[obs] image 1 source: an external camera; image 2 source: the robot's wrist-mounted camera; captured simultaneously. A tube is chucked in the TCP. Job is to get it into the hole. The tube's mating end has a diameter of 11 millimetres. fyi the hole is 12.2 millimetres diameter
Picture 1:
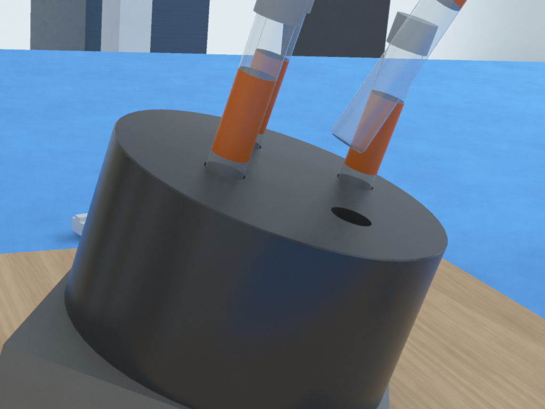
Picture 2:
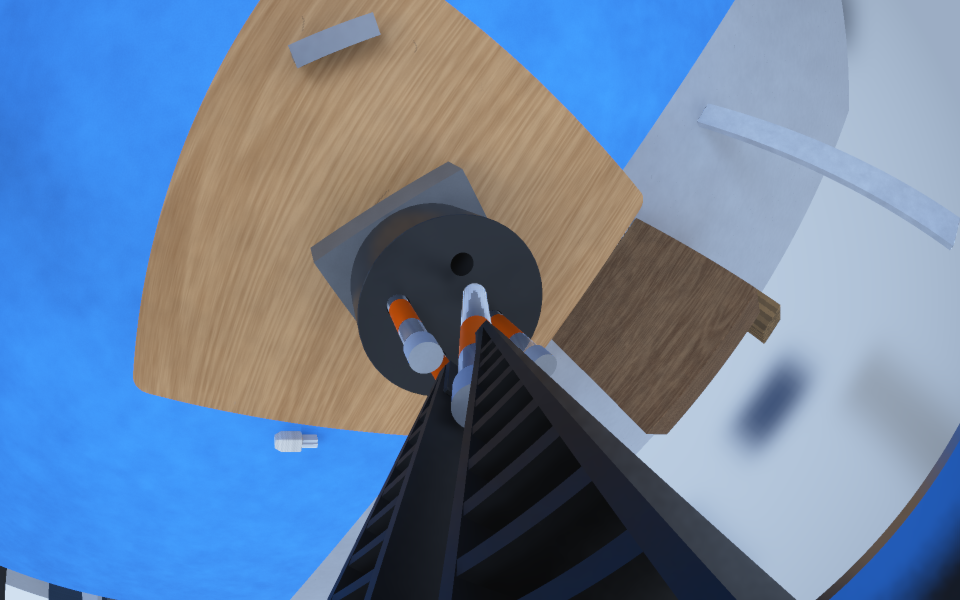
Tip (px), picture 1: (346, 143)
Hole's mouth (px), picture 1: (351, 216)
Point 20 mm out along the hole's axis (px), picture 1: (376, 151)
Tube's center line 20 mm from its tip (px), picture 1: (386, 83)
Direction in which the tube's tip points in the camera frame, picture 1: [-0.56, 0.83, 0.03]
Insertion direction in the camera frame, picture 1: [-0.32, 0.90, 0.30]
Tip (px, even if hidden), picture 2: (474, 294)
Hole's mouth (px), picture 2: (462, 264)
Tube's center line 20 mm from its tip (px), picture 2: (475, 306)
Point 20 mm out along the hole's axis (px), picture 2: (477, 275)
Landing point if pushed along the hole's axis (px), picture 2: (461, 282)
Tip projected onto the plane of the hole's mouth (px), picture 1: (324, 201)
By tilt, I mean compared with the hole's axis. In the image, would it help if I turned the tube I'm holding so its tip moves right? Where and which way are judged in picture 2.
No
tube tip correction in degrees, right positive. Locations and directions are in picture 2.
-20
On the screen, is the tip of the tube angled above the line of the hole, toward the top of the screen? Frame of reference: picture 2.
No
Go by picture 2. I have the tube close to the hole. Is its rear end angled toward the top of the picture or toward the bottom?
Top
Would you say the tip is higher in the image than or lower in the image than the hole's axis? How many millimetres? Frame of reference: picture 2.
Lower, 9.7 mm
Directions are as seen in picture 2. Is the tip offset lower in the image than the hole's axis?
Yes
